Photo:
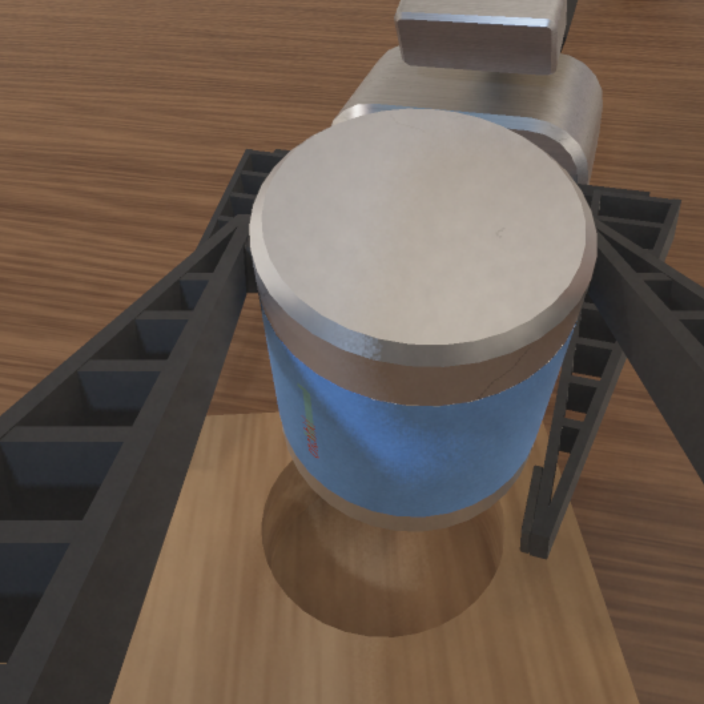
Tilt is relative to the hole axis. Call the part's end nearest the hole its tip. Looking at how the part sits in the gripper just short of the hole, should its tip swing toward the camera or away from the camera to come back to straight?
Its tip should swing 15° toward the camera.
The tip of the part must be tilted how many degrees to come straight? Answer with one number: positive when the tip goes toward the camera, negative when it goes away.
+15°
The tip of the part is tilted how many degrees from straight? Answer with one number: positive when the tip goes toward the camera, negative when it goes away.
-15°
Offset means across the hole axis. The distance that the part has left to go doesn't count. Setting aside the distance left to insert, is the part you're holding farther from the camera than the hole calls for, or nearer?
Nearer
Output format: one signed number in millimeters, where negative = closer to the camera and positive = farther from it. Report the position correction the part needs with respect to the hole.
0.8
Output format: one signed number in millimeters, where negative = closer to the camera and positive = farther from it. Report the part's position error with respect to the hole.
-0.8
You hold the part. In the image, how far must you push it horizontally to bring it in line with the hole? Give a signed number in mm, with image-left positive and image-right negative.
+5.1 mm
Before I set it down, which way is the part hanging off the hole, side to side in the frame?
Right
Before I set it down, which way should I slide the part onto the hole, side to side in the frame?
Left
